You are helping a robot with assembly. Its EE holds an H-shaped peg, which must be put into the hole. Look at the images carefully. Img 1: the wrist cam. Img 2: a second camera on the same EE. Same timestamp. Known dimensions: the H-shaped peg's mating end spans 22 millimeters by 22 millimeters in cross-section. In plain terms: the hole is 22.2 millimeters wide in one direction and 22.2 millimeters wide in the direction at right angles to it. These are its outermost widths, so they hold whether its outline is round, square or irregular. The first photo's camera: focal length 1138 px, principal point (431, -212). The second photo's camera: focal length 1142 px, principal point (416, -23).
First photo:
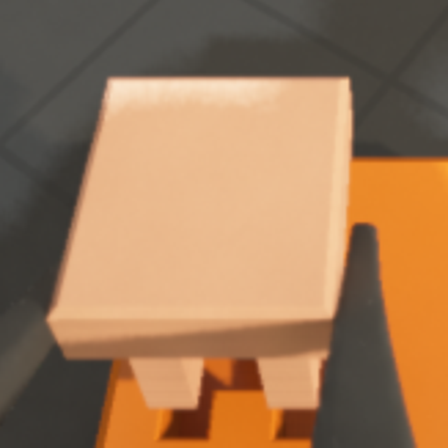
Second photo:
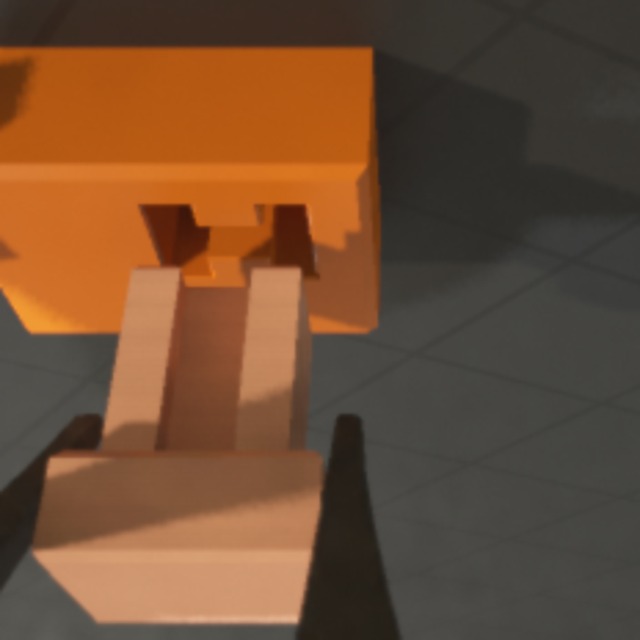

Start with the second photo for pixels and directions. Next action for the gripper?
It's lined up and straight, so push it straight in.
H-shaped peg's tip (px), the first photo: (243, 325)
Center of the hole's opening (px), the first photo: (249, 353)
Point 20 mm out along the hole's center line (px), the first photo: (234, 286)
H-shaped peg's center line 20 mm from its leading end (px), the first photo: (226, 254)
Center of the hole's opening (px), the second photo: (233, 243)
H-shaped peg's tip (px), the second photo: (227, 299)
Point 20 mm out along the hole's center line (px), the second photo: (218, 383)
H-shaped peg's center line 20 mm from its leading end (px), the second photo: (210, 448)
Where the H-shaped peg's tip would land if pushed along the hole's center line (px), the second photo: (233, 244)
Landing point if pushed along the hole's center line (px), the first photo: (250, 352)
